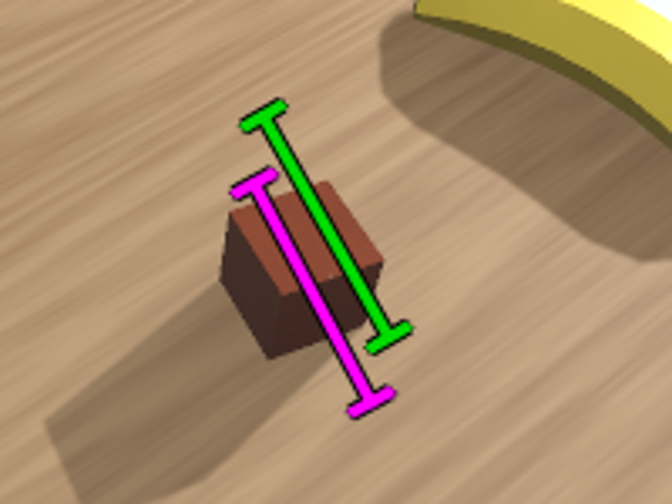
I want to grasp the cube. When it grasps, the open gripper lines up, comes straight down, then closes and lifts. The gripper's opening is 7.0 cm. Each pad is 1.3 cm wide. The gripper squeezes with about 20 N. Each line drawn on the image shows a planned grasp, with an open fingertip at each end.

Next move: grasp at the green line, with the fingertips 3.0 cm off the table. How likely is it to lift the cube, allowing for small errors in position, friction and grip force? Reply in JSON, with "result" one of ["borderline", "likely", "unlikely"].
{"result": "unlikely"}
